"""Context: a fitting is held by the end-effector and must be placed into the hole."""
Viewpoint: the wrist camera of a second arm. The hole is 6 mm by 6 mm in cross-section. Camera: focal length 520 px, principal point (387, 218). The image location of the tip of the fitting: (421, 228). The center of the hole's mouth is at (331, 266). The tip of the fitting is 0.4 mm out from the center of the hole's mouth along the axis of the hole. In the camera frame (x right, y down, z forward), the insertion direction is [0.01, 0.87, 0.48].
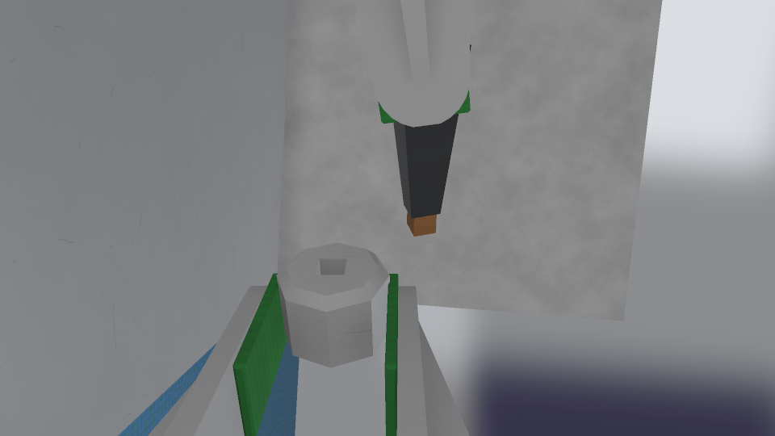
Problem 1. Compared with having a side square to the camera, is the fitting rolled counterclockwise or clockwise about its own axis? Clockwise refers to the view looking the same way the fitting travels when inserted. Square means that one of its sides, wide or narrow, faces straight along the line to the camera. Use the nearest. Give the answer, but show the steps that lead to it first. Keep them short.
Across its leading end, its midline runs from (410, 230) to (432, 227)
Square to the camera, that would run from (409, 228) to (432, 229)
So it's rolled about 19° counterclockwise
Answer: counterclockwise
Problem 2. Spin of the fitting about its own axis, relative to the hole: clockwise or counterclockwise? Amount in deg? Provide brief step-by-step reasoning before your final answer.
Across its leading end, its midline runs from (410, 230) to (432, 227)
Matched to the hole, that would run from (409, 228) to (432, 228)
So it's rolled about 16° counterclockwise
Answer: counterclockwise, 16°
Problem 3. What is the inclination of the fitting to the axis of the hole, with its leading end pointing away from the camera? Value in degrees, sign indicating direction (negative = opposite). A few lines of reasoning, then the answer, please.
If it were straight, the fitting would be seen about 60° from end-on
It's seen about 55° from end-on
Its back end leans 60 - 55 = 5° closer to the camera, so its leading end points farther from the camera
Answer: +5
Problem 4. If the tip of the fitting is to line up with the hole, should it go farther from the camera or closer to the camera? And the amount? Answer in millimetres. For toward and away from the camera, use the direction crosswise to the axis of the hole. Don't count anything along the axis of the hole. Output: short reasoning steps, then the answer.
Leading end at (421, 228), hole at (331, 266)
Gap along the axis ≈ 0.4 mm
Pushed straight in, it lands at (421, 230)
Its miss has a component of 33.9 px farther from the camera
Scale that way ≈ 2.38 px/mm
Offset = 33.9 / 2.38 = 14.2 mm
Answer: closer, 14.2 mm
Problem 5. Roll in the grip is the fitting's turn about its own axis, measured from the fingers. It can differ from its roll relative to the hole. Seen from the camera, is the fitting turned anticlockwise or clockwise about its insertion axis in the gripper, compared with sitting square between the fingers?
Anticlockwise
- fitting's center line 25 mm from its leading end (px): (423, 130)
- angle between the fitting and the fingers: 9°
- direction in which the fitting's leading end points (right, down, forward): [0.02, 0.83, 0.55]
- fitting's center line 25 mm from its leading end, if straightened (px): (423, 127)
